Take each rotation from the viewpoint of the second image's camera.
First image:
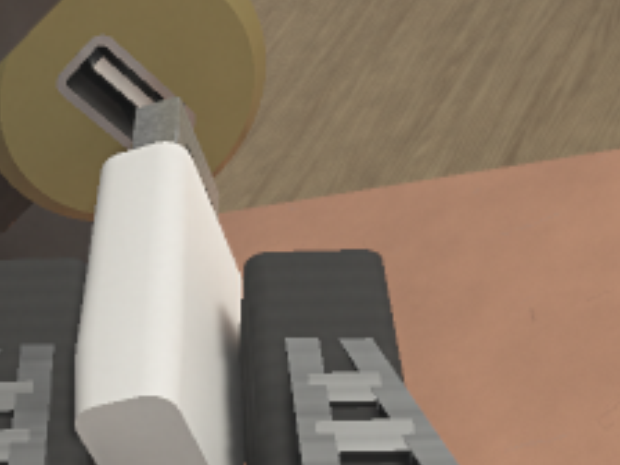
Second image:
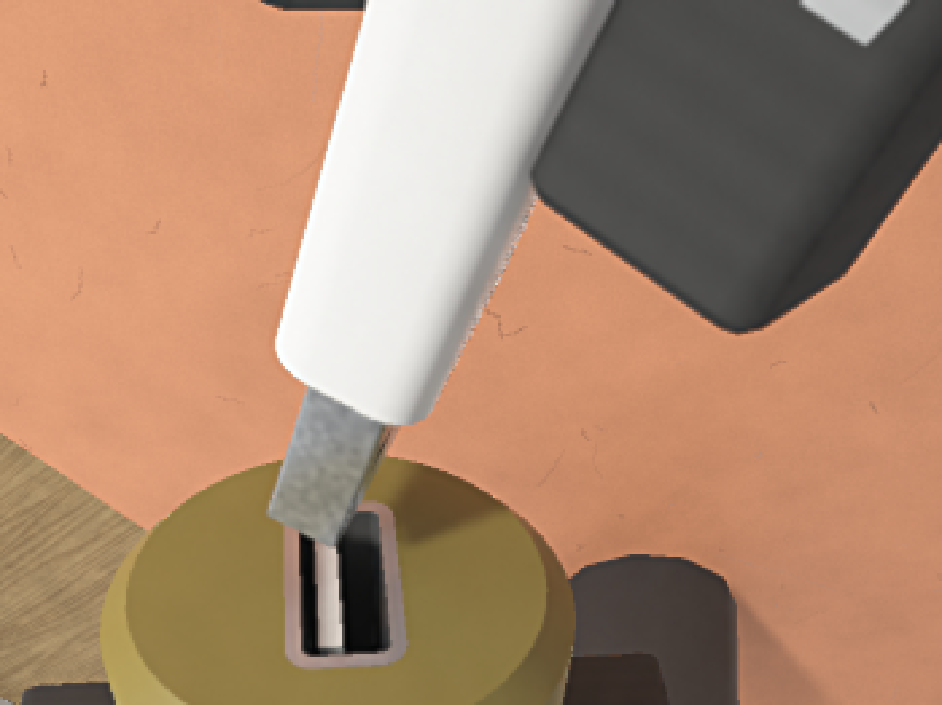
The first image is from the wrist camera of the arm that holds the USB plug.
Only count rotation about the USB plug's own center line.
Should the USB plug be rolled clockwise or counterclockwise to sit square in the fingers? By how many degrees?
clockwise, 19°
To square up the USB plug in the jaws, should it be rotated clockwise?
yes
